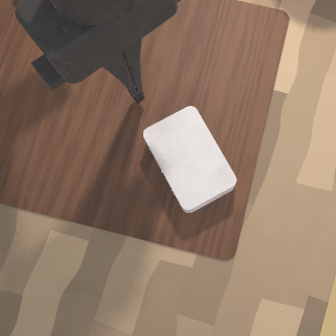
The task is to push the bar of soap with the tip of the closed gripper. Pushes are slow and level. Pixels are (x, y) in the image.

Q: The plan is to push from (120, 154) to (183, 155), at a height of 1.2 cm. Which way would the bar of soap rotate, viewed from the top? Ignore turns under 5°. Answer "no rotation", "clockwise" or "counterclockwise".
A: clockwise
